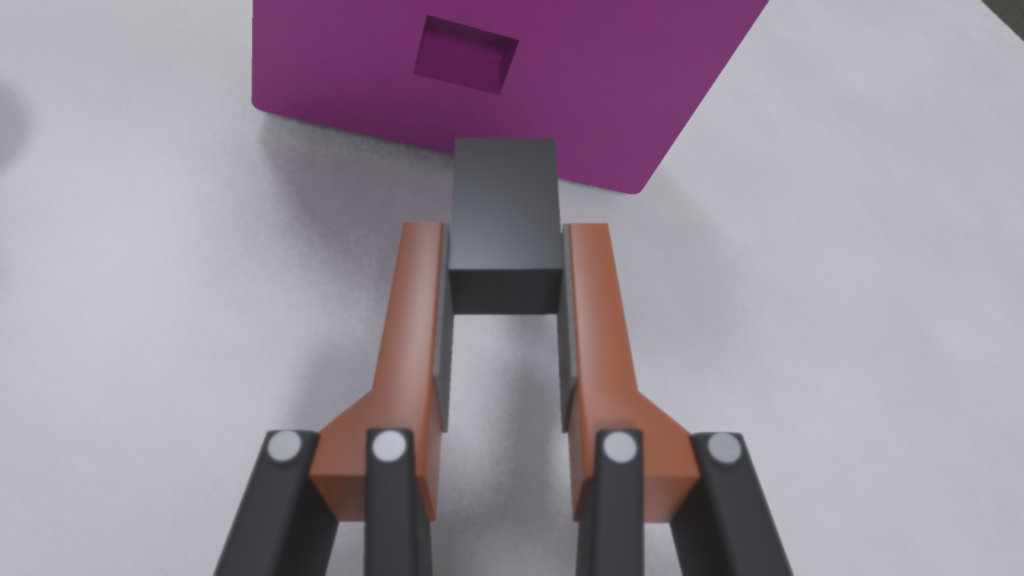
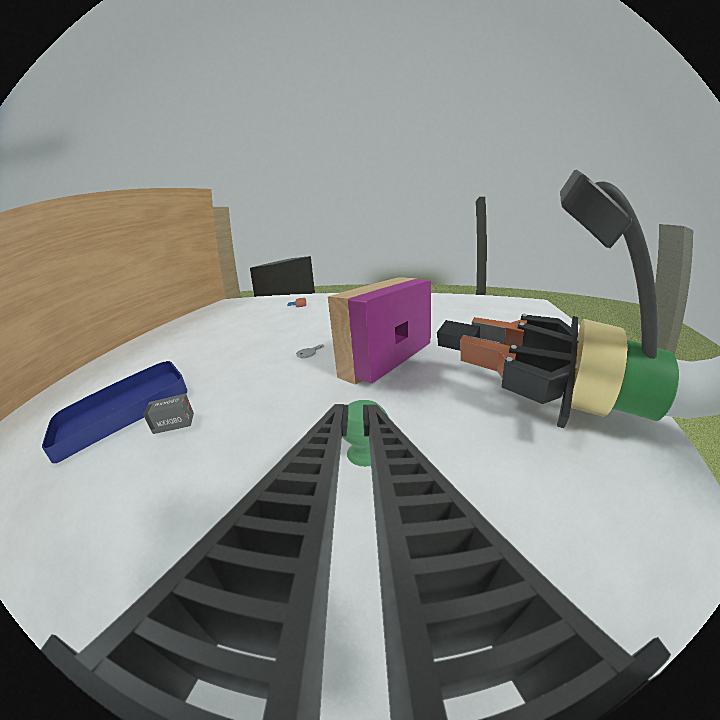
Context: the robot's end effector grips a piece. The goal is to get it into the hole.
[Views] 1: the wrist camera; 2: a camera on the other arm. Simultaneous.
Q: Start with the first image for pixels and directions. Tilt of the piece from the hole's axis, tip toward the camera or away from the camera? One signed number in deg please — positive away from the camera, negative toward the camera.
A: 0

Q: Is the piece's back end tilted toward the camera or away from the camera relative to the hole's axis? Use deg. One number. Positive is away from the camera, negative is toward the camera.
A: 0

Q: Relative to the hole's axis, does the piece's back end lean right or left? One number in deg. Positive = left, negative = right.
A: 0

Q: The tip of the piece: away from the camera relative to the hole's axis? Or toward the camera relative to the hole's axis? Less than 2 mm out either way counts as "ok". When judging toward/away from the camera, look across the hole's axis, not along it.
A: ok

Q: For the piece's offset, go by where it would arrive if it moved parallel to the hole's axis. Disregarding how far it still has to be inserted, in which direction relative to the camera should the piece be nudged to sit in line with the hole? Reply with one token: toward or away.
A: away

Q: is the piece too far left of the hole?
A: no

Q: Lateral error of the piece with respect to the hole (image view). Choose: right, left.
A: Right

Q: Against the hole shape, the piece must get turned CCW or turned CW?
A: CW
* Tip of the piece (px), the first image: [505, 164]
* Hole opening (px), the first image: [465, 57]
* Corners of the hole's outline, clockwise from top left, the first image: [426, 14], [519, 40], [499, 95], [412, 73]
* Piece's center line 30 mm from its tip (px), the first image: [505, 275]
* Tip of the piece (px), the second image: [442, 332]
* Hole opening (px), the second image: [401, 332]
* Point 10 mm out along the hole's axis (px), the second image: [410, 334]
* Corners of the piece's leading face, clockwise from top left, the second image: [445, 319], [446, 333], [438, 345], [436, 332]
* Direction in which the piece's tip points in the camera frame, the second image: [-0.76, -0.21, 0.61]
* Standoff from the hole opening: 38.6 mm
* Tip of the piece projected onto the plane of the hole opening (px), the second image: [406, 326]
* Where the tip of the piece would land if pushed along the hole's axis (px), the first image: [505, 54]
